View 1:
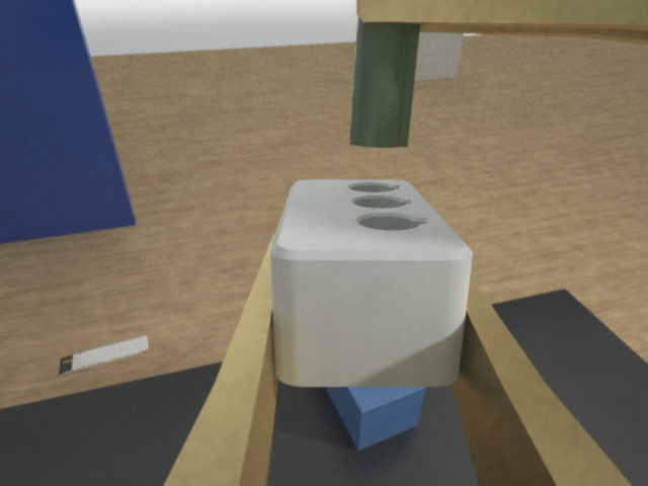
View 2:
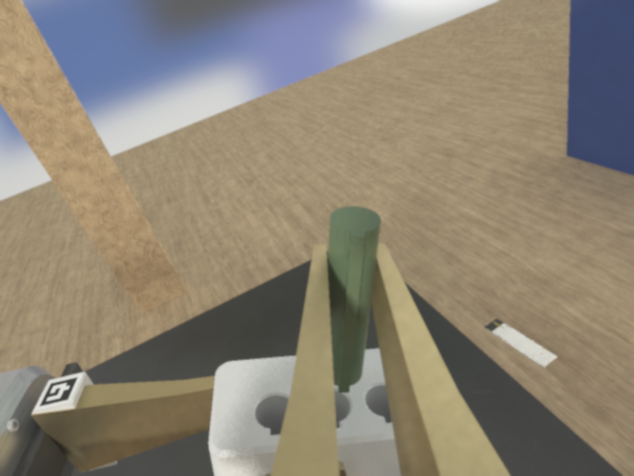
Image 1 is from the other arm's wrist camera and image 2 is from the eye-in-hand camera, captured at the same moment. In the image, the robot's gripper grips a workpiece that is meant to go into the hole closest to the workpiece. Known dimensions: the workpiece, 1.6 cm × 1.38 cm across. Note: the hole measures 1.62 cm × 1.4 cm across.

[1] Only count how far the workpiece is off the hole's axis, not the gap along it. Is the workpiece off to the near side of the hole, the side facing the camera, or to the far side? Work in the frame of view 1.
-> far

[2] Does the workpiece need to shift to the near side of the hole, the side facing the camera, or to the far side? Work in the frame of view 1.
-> near

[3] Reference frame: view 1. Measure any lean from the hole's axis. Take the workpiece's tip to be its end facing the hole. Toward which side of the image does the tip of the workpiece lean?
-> Left

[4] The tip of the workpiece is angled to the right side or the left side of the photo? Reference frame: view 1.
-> It is angled to the left side.

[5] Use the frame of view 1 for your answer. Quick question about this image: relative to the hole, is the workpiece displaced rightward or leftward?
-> It's displaced leftward.
